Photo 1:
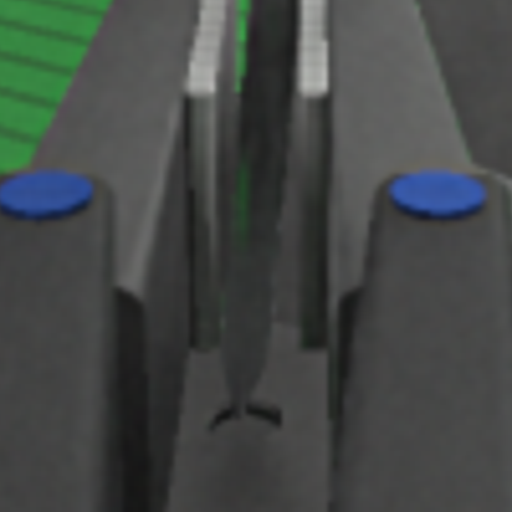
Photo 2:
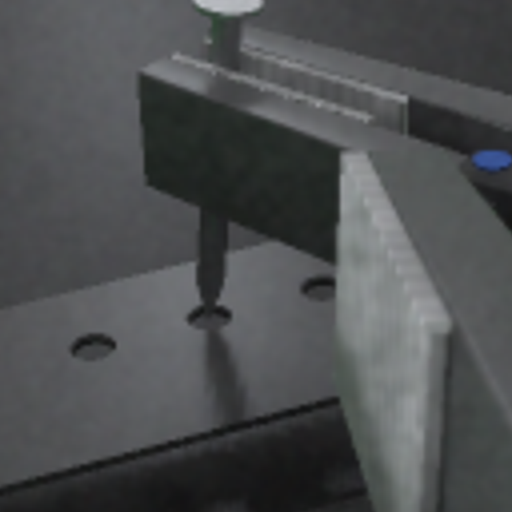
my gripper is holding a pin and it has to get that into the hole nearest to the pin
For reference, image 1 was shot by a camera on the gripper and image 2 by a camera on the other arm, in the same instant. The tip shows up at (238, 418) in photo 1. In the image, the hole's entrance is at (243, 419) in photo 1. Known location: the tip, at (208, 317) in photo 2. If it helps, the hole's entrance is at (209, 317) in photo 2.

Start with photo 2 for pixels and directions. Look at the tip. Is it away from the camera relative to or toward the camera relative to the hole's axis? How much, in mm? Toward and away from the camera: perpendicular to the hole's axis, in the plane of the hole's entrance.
0 mm
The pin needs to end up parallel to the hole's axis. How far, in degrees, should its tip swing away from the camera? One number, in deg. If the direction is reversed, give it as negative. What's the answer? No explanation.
3
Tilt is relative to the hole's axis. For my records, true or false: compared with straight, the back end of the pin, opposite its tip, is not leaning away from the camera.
False
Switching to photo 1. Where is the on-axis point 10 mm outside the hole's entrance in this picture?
(238, 319)
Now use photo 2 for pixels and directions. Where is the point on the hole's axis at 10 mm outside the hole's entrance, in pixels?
(204, 262)
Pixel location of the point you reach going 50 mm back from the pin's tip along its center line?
(227, 14)
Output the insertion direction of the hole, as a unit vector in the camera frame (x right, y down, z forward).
[0.10, 0.86, 0.49]
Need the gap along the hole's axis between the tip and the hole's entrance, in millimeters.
0 mm
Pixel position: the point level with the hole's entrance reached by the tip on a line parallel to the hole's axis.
(208, 318)
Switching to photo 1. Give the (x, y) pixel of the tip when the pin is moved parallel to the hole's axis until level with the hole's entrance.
(238, 420)
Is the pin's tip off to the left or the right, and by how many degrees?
The left, 7°
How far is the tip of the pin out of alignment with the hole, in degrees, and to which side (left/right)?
7 degrees, left
